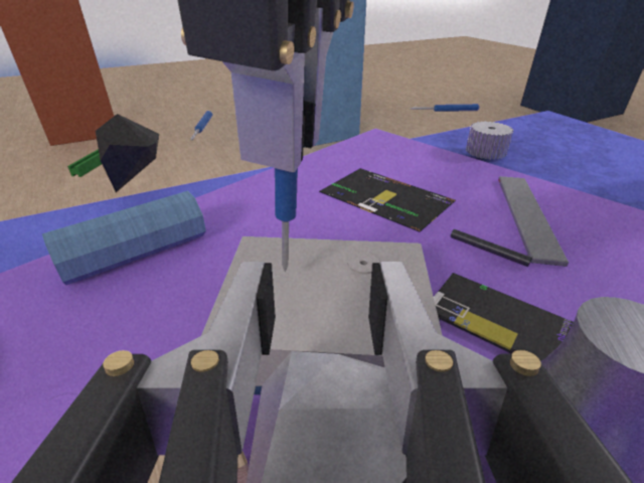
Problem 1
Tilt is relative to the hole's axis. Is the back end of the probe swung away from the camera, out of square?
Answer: No
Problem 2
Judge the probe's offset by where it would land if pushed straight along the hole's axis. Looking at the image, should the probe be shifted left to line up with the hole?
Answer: No
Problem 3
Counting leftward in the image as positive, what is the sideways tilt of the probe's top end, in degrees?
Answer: -4°
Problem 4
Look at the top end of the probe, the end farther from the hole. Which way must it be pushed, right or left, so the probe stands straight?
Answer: Left
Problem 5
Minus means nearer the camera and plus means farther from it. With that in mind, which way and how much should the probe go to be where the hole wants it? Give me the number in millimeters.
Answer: +14.5 mm
